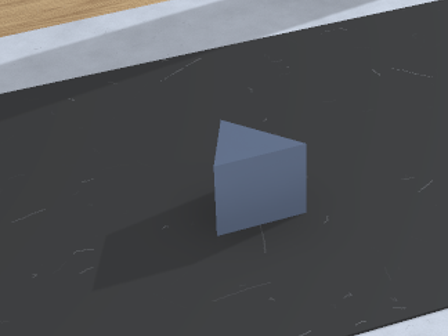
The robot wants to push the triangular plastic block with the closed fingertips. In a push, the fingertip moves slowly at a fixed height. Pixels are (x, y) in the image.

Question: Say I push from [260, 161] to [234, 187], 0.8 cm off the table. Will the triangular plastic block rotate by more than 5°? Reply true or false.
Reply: true
